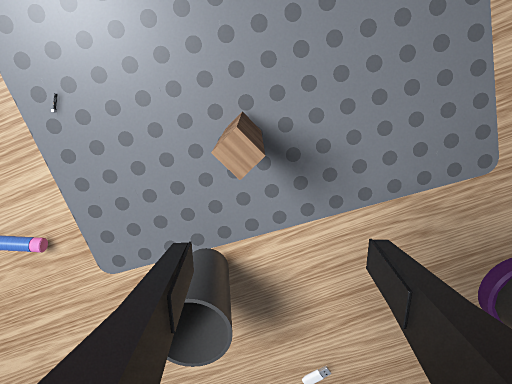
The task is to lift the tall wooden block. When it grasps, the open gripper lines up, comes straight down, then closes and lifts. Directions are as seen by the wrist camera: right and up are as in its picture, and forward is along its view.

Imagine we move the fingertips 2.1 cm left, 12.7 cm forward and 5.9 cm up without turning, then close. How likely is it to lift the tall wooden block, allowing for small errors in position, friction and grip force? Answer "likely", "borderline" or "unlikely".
borderline
